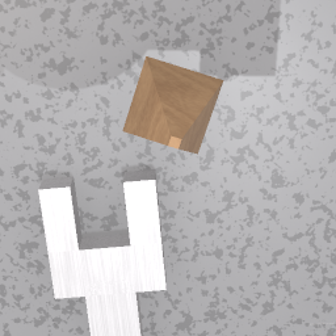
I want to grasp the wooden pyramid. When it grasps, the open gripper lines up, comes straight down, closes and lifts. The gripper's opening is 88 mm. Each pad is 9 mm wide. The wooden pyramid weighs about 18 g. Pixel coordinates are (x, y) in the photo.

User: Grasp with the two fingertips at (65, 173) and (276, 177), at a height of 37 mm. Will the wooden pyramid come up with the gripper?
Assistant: No
